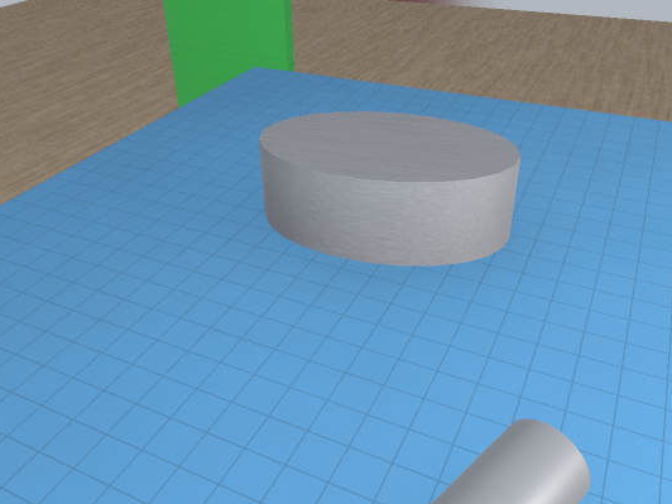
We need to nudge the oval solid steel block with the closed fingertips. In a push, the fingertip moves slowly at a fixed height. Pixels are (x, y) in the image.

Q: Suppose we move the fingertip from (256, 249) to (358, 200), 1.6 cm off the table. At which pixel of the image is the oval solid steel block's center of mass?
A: (383, 182)

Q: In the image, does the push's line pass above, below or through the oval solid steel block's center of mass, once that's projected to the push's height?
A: Through it

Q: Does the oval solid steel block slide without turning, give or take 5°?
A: Yes.
